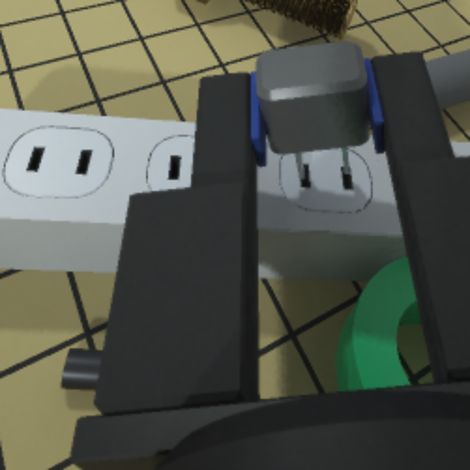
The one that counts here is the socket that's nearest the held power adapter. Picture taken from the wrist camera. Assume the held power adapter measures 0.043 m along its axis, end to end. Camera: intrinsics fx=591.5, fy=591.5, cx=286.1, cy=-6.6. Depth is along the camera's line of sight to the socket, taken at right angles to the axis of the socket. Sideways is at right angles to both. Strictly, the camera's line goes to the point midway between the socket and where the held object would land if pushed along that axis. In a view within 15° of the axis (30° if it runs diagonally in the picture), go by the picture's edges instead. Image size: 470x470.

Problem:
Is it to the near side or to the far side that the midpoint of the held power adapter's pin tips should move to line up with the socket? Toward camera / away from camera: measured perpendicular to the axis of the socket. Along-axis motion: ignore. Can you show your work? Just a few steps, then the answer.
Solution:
Leading end at (323,167), socket at (326,176)
Gap along the axis ≈ 5.8 mm
Pushed straight in, it lands at (319,179)
Its miss has a component of 4.6 px to the near side
Scale that way ≈ 2.9 px/mm
Offset = 4.6 / 2.9 = 1.6 mm
So: far side

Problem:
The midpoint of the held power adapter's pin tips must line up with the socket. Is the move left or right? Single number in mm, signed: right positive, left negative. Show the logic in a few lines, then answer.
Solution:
Leading end at (323,167), socket at (326,176)
Gap along the axis ≈ 5.8 mm
Pushed straight in, it lands at (319,179)
Its miss has a component of 5.5 px left
Scale that way ≈ 3.48 px/mm
Offset = 5.5 / 3.48 = 1.6 mm
So: 1.6

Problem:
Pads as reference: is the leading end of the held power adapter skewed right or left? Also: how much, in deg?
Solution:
0 deg

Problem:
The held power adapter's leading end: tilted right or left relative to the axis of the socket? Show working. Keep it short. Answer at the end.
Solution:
Leading end at (323,167)
30 mm back along its center line: (314,99)
If it were straight, that would be at (349,100)
The difference has a component of 33.0 px left
At about 4.0 px/mm, that's 33.0 / 4.0 = 8.2 mm
Its top leans asin(8.2 / 30) = 16° that way, so its leading end points right
So: right

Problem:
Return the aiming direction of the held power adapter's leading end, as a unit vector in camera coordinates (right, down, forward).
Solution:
[0.12, 0.76, 0.64]

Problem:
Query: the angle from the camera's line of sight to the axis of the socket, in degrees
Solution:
35 deg

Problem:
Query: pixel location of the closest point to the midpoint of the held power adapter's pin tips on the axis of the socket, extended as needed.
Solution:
(330,165)
